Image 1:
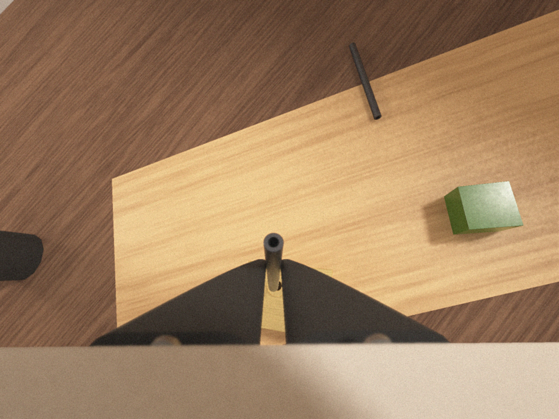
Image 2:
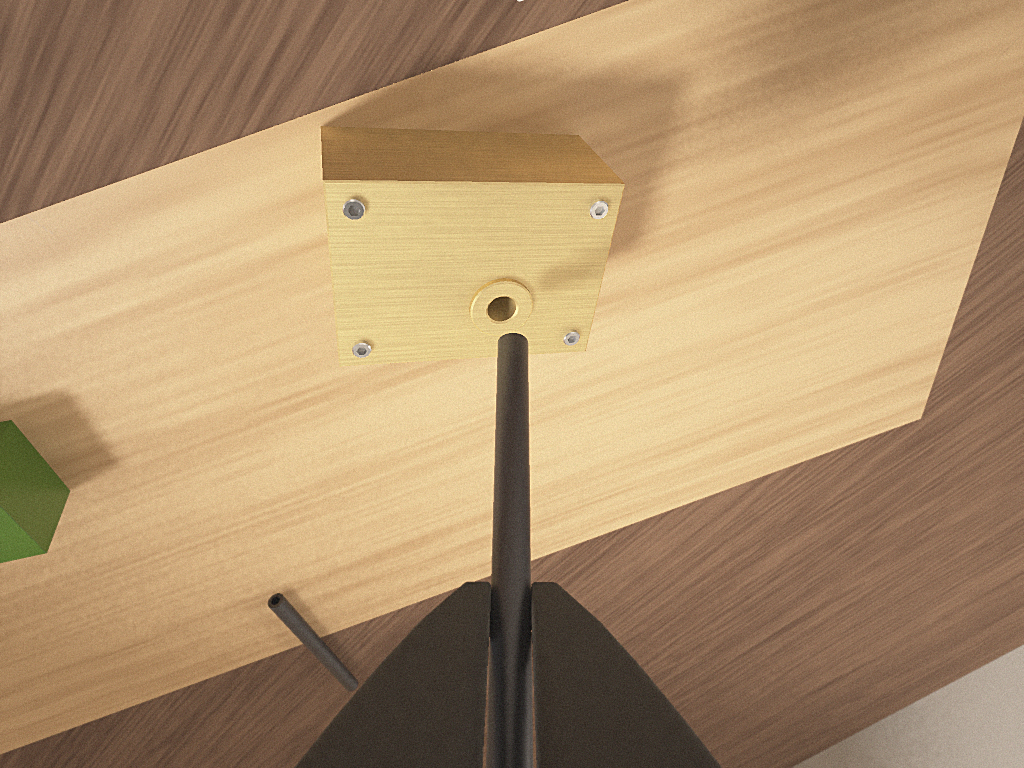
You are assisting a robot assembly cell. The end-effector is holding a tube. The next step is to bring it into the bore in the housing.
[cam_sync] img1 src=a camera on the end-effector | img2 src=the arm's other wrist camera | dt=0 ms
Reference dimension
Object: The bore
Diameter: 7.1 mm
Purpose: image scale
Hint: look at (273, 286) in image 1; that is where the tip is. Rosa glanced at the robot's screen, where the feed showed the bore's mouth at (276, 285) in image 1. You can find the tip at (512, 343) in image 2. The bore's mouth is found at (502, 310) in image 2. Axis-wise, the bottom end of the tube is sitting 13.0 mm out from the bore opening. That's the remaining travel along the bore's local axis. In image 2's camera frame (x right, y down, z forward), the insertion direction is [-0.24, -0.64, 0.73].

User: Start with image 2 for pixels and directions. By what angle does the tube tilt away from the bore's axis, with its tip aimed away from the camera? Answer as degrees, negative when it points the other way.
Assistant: -7.3
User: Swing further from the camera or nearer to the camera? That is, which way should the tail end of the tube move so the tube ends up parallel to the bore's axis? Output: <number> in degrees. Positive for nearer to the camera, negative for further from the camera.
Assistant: 7.3
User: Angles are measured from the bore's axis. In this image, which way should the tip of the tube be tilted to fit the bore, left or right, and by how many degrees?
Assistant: Left, 17.2 degrees
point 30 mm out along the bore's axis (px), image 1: (265, 288)
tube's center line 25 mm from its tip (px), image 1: (273, 279)
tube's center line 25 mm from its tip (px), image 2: (512, 438)
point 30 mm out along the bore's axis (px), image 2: (536, 391)
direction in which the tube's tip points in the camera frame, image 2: [0.01, -0.80, 0.60]
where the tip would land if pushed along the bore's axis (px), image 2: (499, 311)
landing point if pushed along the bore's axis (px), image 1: (277, 285)
